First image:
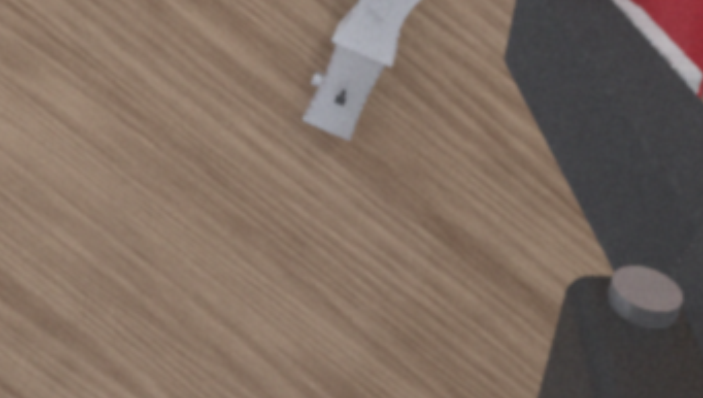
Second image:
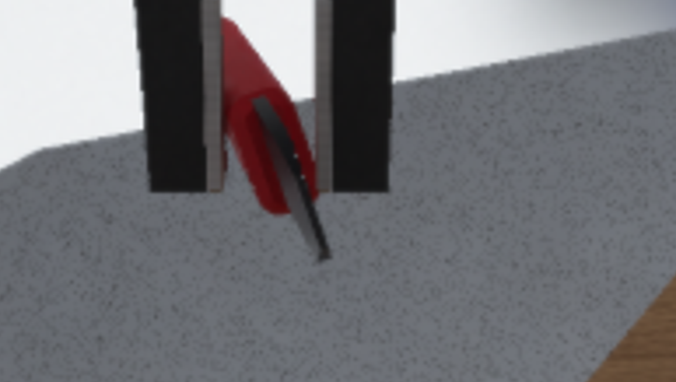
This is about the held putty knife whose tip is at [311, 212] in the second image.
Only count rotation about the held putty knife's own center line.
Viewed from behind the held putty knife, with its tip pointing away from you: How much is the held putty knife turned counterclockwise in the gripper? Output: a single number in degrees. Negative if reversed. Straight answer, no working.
-18

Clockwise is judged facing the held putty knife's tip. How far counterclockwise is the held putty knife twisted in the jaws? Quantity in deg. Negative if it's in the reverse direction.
+18

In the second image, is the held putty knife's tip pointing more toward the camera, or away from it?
Toward

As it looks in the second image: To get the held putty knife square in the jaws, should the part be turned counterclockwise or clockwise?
Clockwise
